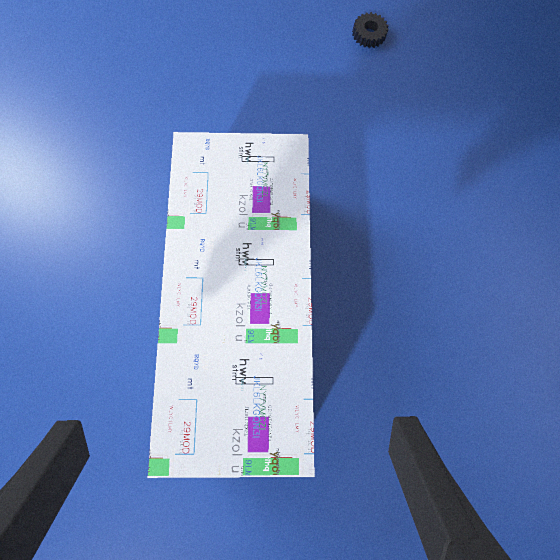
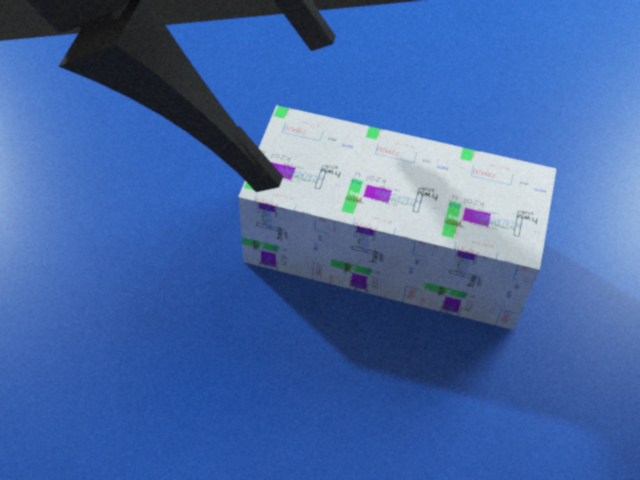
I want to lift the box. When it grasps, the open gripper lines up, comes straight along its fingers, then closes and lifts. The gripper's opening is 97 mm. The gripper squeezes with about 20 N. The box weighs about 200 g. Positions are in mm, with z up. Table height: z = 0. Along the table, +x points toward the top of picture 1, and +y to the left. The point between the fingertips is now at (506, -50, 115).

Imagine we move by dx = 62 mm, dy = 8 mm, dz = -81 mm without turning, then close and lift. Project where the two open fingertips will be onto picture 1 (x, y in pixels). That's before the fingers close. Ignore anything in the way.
(156, 293) and (325, 292)

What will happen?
It's held firmly, and lifts cleanly.

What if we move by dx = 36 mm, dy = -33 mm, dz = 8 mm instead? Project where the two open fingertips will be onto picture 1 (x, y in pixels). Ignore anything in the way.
(190, 322) and (490, 321)

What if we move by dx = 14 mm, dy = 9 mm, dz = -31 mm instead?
(105, 385) and (341, 383)

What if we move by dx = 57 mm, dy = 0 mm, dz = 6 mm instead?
(97, 261) and (385, 260)

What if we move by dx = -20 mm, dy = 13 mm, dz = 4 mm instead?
(25, 515) and (354, 509)
